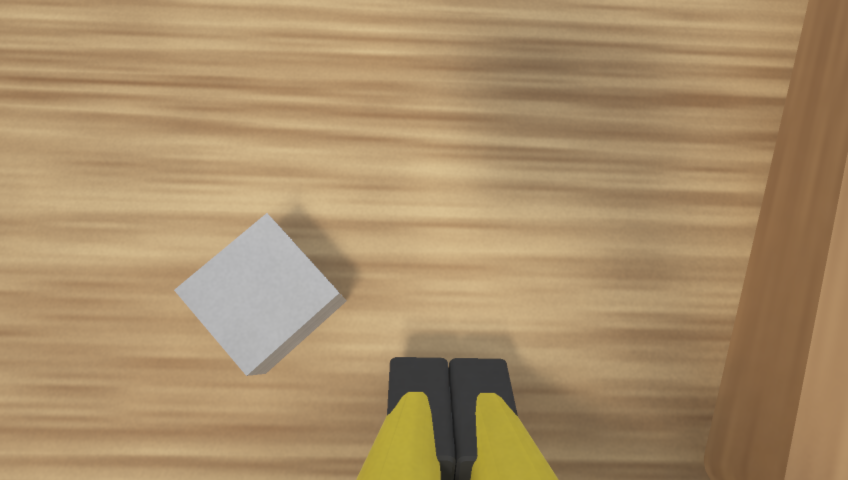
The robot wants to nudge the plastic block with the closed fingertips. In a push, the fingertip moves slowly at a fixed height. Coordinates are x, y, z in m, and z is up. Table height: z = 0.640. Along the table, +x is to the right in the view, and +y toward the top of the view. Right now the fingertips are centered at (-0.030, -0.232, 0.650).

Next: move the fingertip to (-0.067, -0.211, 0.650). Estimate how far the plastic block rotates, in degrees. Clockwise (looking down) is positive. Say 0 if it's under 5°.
-37

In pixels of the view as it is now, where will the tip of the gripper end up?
(258, 263)
